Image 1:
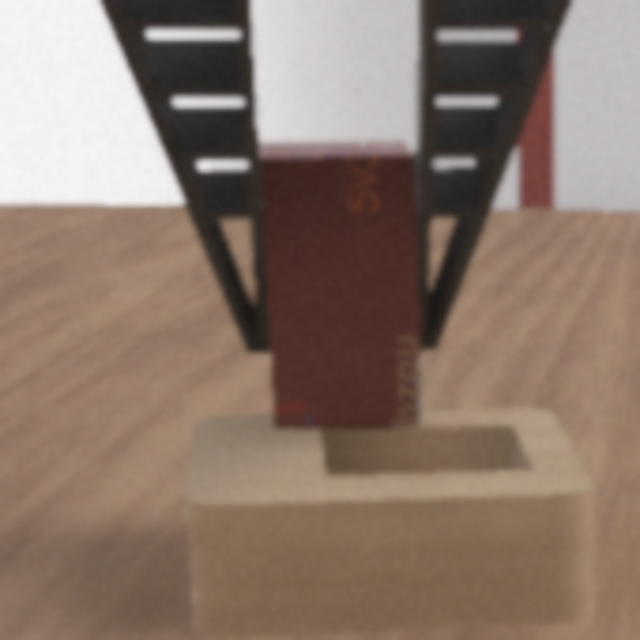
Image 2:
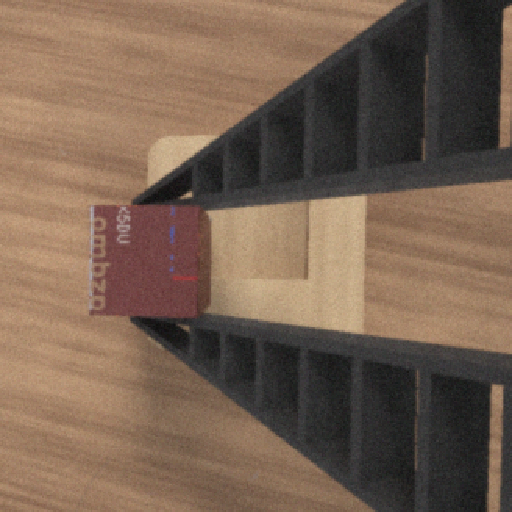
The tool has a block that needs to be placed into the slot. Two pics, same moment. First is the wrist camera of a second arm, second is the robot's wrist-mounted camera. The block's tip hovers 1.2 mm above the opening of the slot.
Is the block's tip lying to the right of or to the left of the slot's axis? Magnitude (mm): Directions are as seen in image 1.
Left, 10 mm

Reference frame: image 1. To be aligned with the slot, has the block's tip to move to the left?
No

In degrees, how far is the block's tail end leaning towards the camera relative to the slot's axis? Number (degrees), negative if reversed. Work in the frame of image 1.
0

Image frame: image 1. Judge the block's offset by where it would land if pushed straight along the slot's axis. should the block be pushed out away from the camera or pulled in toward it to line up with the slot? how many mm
pulled in toward the camera, 18 mm

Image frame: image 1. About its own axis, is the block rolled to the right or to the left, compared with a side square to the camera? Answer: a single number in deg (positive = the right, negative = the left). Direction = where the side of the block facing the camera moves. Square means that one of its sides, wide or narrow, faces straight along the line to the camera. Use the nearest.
2
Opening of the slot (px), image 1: [423, 449]
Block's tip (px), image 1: [345, 412]
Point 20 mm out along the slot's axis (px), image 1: [419, 298]
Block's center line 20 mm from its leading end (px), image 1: [340, 267]
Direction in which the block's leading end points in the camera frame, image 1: [-0.01, 0.94, 0.33]
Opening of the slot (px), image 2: [250, 221]
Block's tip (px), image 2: [168, 261]
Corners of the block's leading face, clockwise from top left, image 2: [127, 218], [212, 218], [210, 305], [125, 303]
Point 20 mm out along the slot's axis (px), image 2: [250, 215]
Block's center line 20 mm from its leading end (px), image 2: [156, 261]
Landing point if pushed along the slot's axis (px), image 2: [169, 261]
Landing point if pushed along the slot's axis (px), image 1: [346, 420]
